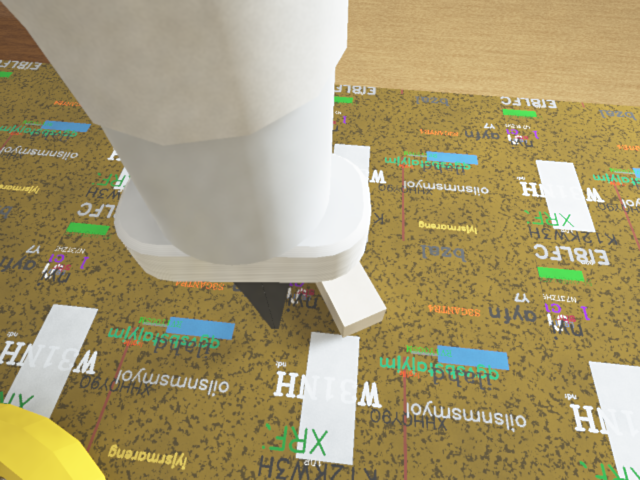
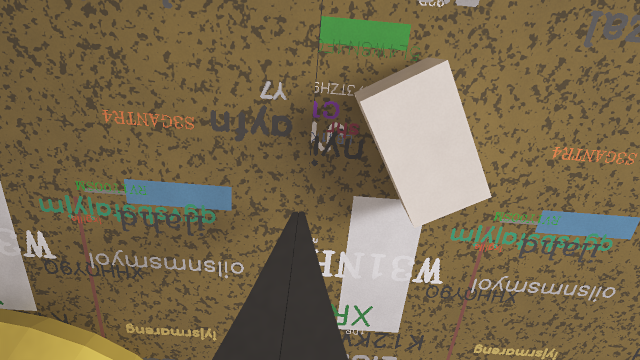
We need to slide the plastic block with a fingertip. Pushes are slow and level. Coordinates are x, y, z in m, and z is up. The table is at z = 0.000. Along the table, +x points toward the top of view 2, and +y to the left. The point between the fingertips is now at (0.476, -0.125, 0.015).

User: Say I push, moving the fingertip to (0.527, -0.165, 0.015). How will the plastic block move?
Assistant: It slides, and turns clockwise by about 25° (seen from above).
